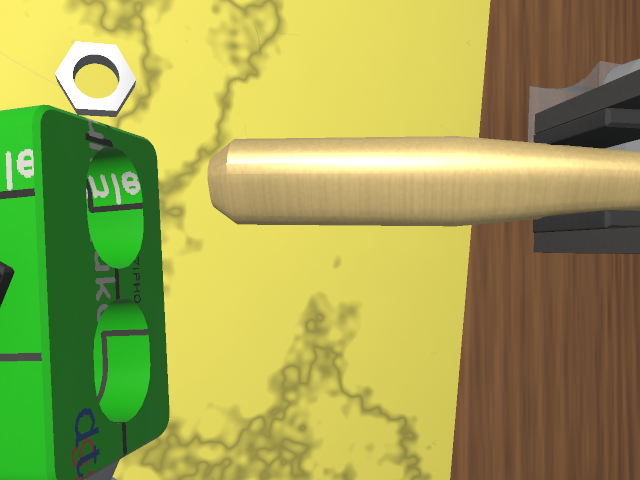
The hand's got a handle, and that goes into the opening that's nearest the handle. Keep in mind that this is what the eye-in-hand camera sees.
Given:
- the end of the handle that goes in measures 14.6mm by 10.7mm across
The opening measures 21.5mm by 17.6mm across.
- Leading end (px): (214, 182)
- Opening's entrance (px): (117, 207)
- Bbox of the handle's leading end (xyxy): [207, 157, 221, 207]
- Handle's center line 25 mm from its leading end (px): (362, 182)
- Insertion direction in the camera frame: [-0.97, 0.06, 0.25]
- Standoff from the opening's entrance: 18.8 mm
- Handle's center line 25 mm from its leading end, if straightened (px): (360, 169)
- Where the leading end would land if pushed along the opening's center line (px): (115, 191)
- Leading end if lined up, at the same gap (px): (215, 199)
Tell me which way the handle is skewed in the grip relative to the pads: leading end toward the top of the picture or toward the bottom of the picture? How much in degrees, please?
0°
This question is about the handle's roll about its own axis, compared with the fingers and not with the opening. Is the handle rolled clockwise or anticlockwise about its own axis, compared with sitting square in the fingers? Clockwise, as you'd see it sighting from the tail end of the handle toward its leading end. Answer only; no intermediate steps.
Anticlockwise
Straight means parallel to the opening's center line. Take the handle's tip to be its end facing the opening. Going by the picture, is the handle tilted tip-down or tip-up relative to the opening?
tip-up
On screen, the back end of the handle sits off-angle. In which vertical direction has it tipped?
Down
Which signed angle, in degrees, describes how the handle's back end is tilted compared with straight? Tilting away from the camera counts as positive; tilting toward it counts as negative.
+5°
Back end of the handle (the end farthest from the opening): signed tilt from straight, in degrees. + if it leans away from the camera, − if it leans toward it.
5°
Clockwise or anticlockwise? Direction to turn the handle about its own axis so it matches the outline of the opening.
Clockwise
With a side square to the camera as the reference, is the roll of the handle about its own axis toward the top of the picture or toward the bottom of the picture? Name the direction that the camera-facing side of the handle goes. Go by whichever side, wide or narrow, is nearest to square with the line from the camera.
Down
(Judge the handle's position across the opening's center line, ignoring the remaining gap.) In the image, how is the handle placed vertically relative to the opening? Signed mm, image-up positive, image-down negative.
+2.8 mm
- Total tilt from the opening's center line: 7°
